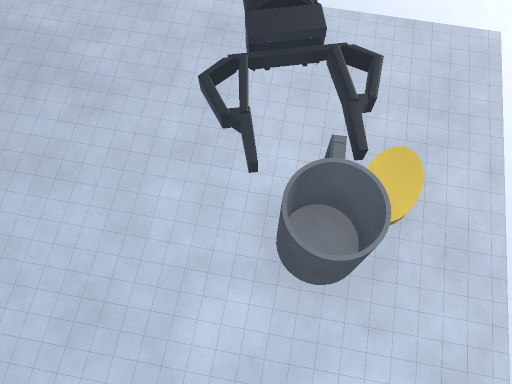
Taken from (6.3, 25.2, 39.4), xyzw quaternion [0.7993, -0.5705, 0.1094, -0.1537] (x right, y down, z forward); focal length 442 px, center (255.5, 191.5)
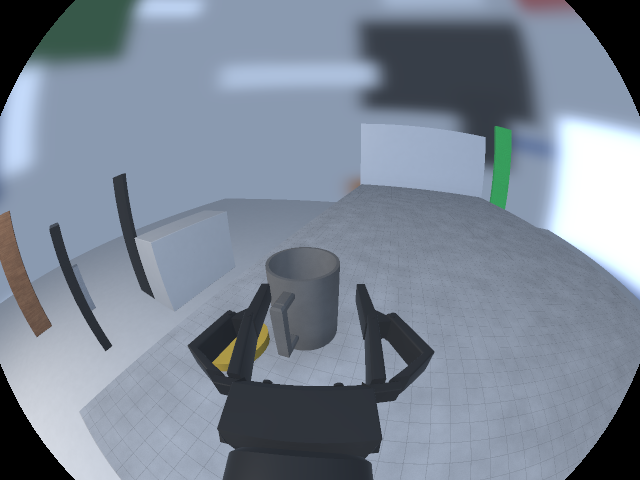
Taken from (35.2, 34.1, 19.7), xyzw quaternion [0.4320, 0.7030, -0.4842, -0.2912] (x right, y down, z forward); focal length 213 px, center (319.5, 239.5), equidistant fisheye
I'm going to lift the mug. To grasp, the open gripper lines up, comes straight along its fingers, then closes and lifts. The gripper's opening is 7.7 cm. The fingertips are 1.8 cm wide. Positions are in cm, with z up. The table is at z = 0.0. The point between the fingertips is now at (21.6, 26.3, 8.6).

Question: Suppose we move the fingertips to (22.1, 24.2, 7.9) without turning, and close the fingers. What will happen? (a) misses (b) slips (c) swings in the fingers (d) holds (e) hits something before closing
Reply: d
